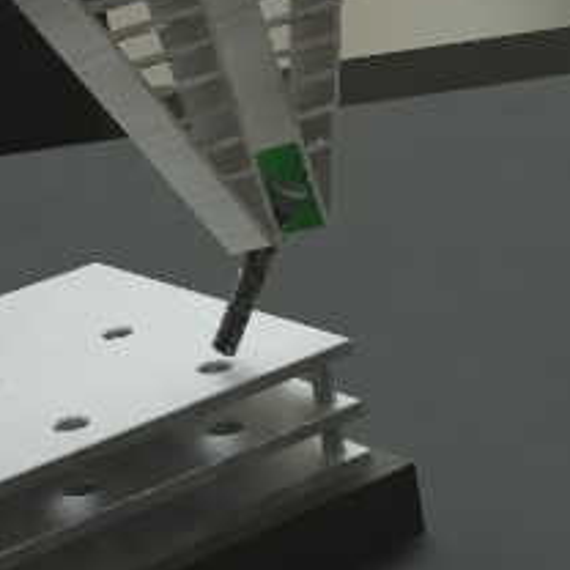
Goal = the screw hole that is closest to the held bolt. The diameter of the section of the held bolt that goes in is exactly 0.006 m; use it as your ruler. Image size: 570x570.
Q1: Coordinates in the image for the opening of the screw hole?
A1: (213, 366)

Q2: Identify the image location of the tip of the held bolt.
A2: (223, 350)

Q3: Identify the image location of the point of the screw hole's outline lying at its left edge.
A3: (197, 369)

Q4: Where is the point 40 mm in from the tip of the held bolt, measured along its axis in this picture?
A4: (286, 186)

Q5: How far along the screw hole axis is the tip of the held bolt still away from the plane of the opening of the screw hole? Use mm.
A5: 3.5 mm

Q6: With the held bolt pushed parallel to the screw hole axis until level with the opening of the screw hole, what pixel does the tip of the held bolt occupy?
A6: (225, 365)

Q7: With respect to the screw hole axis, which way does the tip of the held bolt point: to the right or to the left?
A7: Left

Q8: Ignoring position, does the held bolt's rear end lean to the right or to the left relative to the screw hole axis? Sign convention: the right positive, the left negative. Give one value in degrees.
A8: 29

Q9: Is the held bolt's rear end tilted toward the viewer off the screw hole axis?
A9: Yes

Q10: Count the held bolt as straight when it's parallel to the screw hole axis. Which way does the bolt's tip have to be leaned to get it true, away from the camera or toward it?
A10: Toward

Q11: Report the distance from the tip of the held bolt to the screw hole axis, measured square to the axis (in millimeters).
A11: 2.6 mm

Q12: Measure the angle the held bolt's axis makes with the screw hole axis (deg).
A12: 30°
